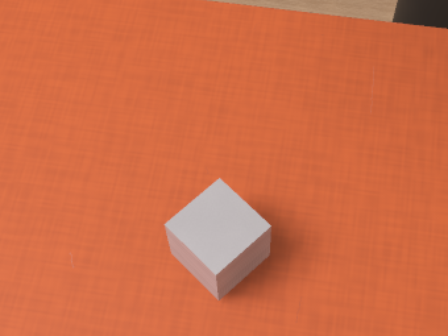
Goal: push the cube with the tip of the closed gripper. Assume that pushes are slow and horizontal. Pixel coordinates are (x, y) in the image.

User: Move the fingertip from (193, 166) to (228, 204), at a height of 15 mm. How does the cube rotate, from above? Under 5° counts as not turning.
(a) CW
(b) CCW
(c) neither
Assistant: a
